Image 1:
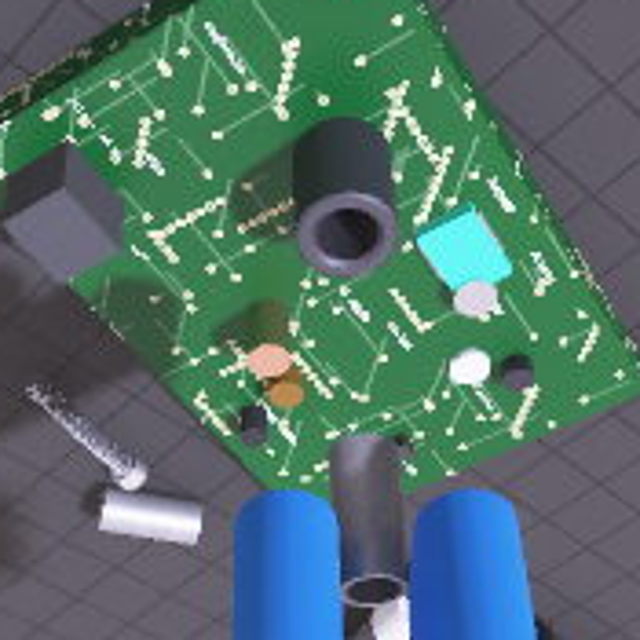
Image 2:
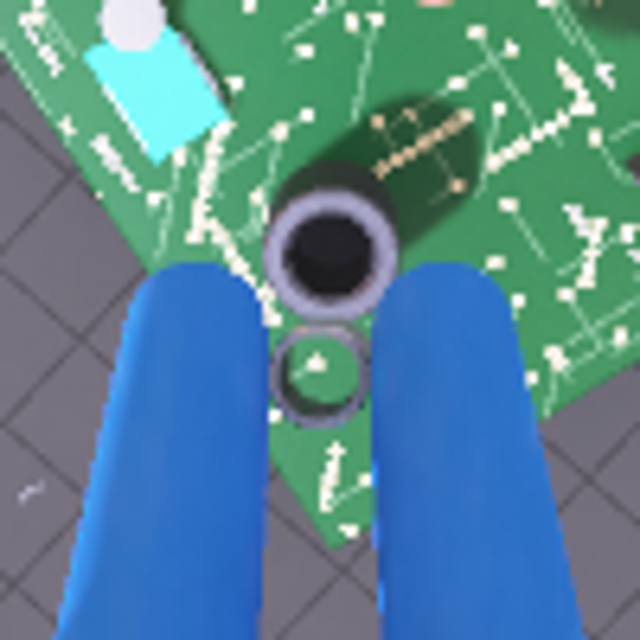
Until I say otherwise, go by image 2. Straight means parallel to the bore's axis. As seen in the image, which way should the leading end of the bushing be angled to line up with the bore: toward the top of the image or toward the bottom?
top
